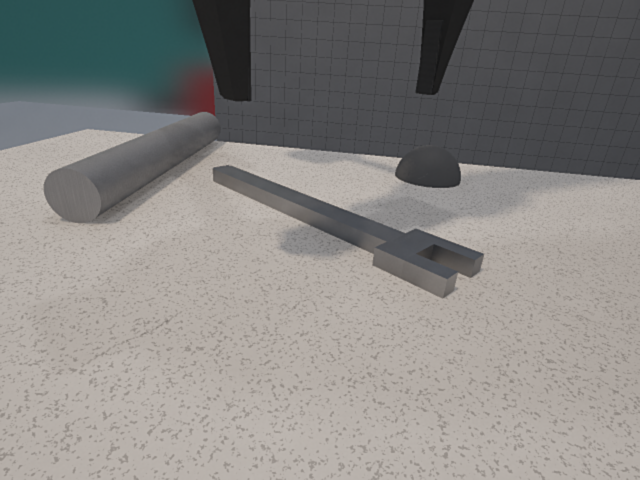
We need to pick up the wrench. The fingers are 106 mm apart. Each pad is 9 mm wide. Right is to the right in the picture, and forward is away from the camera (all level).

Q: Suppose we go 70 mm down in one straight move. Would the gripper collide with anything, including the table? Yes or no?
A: Yes
